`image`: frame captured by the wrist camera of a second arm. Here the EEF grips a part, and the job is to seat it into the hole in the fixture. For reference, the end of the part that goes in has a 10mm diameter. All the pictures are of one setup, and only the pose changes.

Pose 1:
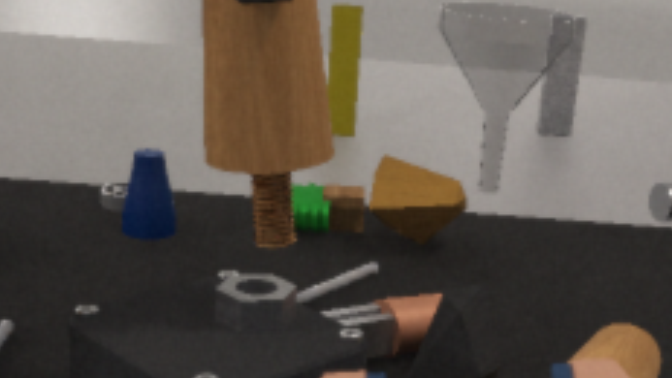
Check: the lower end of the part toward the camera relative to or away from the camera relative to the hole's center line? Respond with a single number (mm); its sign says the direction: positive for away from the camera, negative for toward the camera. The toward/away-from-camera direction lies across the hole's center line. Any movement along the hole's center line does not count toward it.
1.0
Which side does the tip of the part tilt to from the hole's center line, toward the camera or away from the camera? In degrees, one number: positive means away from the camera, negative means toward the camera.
1
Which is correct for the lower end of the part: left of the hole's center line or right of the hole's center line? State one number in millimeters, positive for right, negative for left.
4.0
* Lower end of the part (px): [275, 241]

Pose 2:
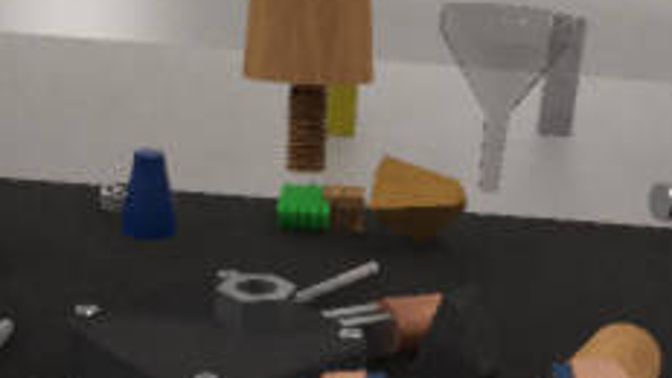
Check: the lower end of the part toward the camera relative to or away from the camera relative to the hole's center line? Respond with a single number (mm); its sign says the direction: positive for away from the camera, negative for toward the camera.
1.5
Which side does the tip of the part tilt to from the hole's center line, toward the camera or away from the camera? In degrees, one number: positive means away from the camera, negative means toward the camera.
-6
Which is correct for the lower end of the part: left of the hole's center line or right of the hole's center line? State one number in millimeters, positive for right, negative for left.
10.4
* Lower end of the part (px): [305, 170]

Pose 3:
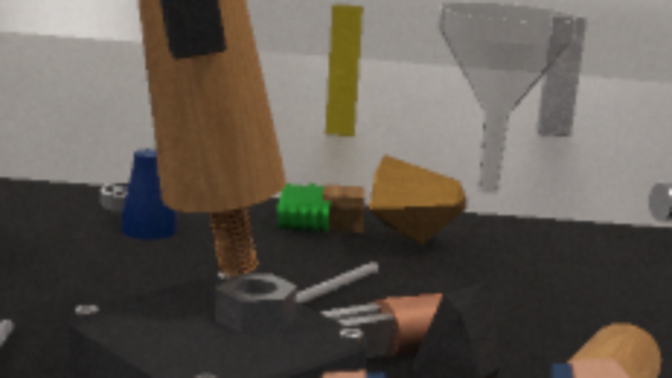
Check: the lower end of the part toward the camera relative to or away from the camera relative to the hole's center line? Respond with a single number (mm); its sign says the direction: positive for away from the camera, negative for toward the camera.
10.1
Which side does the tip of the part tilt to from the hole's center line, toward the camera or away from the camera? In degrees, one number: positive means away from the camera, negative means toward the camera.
4
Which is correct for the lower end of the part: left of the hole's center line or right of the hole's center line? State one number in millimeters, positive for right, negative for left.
-4.6
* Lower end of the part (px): [238, 267]

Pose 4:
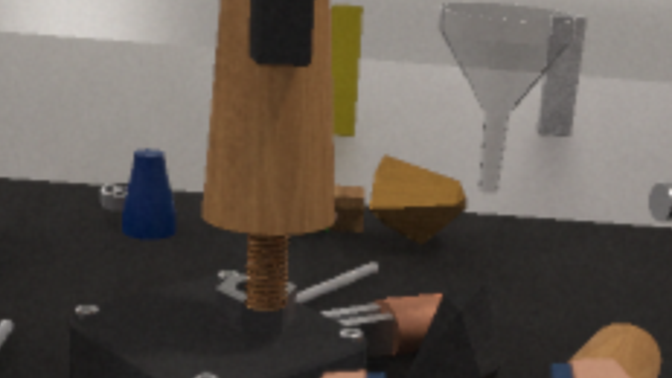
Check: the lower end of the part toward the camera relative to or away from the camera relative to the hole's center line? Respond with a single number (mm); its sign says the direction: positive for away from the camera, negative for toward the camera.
-11.7
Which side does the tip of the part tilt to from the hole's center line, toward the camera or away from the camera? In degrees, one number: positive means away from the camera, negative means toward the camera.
-2
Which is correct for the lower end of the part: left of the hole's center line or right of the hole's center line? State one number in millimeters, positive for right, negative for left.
2.4
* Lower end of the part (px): [266, 304]

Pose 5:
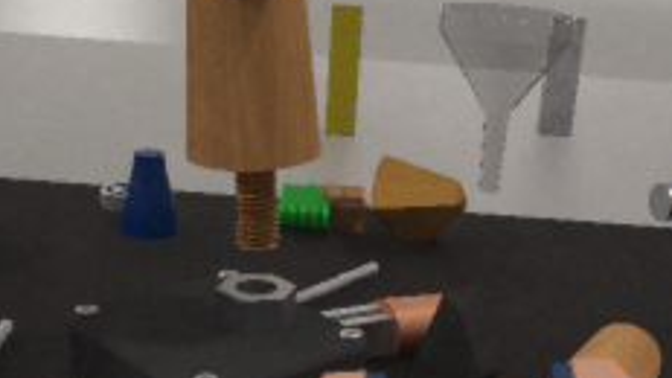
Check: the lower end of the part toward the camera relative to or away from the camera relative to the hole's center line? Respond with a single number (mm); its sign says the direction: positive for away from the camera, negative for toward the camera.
-9.1
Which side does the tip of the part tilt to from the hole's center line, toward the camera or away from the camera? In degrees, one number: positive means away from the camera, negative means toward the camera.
-1
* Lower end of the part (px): [258, 244]

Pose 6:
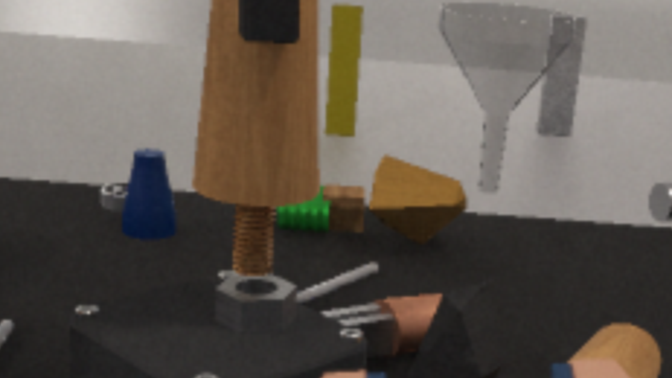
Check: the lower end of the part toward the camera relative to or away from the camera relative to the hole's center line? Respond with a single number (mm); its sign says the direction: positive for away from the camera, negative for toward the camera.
4.8
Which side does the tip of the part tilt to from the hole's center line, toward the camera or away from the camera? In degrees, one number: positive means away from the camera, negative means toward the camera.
0
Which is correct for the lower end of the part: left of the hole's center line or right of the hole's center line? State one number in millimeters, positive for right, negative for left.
-1.3
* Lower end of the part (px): [252, 270]

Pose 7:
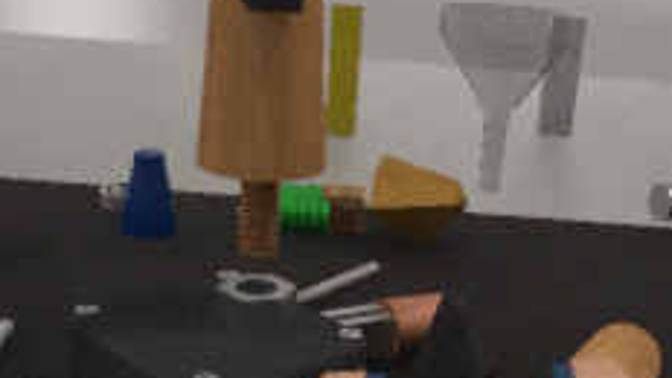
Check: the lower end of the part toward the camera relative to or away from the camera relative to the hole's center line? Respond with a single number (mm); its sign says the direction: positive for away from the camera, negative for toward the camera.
0.0
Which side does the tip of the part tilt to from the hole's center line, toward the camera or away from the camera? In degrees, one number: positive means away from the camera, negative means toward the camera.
0
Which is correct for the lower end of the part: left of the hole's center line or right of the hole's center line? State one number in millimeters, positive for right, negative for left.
0.0
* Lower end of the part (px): [258, 250]

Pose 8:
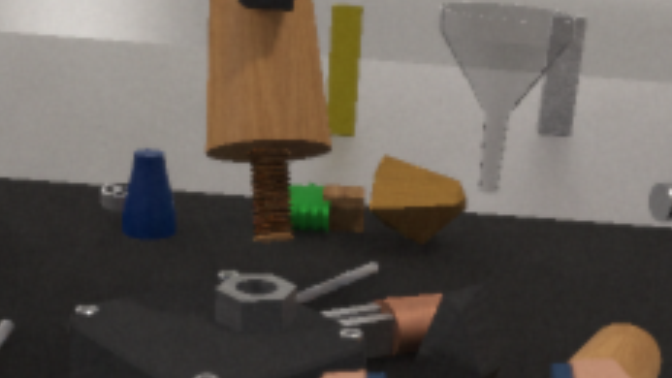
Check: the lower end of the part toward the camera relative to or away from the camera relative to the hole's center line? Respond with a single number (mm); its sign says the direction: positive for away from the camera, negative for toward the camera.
-1.1
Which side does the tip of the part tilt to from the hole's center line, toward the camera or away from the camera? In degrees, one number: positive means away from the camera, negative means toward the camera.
-25
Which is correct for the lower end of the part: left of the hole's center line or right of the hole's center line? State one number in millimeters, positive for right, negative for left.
3.6
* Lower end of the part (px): [273, 239]
